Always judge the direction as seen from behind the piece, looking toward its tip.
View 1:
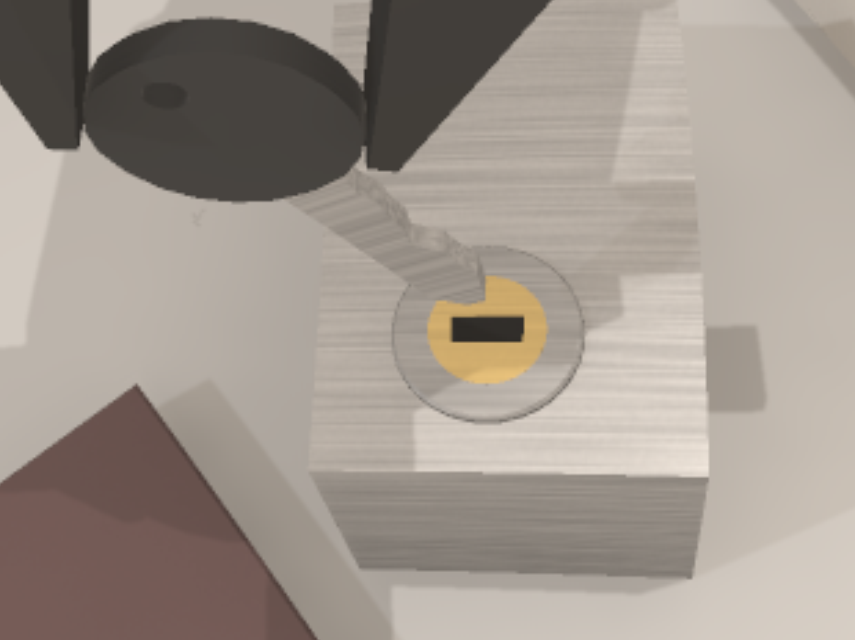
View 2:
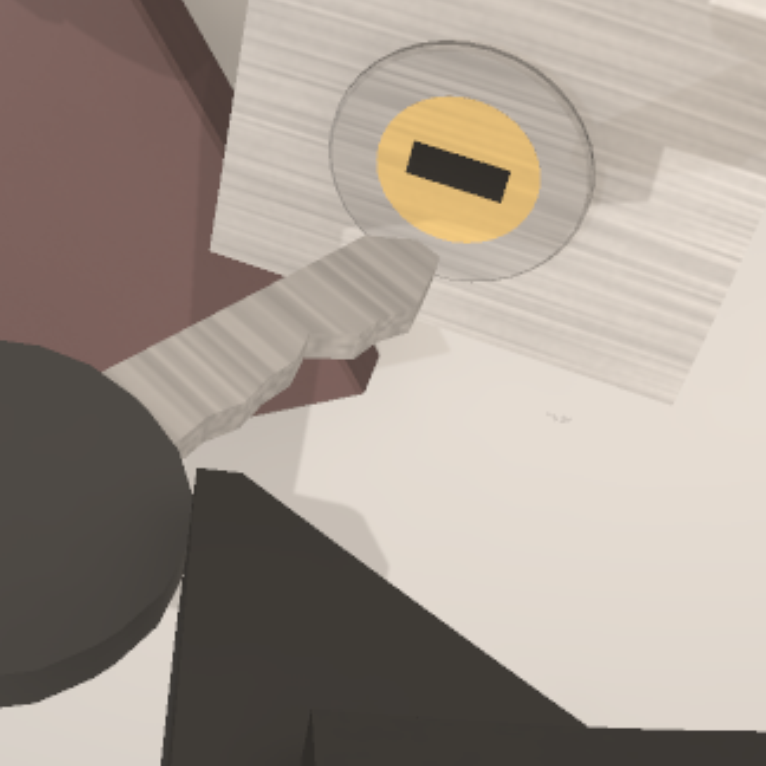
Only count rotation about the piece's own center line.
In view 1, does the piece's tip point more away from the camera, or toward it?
Away
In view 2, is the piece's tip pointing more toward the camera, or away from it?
Away
